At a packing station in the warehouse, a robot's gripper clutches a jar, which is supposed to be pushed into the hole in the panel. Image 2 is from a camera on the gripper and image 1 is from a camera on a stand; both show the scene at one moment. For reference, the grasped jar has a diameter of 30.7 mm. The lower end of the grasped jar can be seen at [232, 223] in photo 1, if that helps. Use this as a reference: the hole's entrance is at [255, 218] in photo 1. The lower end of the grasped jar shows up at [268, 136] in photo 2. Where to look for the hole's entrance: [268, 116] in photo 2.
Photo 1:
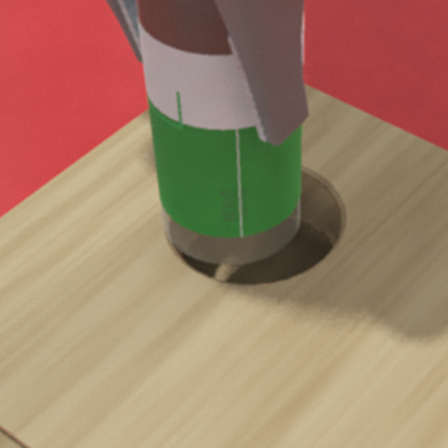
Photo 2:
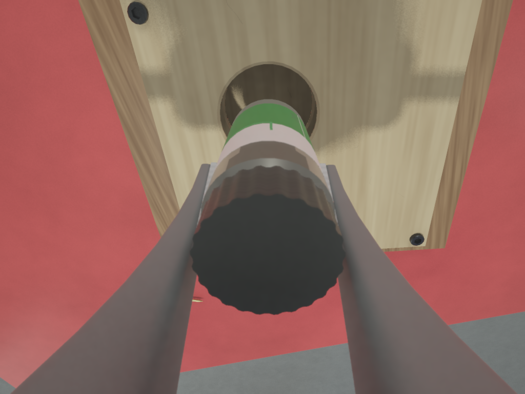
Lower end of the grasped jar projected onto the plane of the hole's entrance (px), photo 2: [268, 133]
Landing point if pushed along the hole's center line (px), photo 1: [233, 234]
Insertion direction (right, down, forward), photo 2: [0.02, -0.52, 0.85]
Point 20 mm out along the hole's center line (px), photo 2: [268, 133]
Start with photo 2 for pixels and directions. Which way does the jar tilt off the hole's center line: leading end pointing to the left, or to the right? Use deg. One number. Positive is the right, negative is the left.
0
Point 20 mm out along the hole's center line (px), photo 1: [249, 149]
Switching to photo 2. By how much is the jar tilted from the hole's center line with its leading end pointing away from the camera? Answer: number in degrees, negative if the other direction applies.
3
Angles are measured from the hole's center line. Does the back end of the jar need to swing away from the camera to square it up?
Yes
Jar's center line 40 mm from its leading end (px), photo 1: [224, 68]
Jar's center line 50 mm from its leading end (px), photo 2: [267, 192]
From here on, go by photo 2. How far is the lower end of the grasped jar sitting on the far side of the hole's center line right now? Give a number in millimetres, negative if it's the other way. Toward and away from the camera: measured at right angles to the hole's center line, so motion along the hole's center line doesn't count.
7.1
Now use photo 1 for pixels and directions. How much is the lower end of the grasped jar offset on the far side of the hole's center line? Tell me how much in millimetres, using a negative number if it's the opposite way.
-4.7
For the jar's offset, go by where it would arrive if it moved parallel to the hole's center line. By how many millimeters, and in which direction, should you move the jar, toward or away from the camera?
4.7 mm away from the camera
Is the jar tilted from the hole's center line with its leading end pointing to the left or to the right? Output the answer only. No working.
Left
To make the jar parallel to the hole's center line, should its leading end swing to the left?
No
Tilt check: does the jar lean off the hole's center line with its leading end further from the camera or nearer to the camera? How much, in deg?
Nearer, 2°
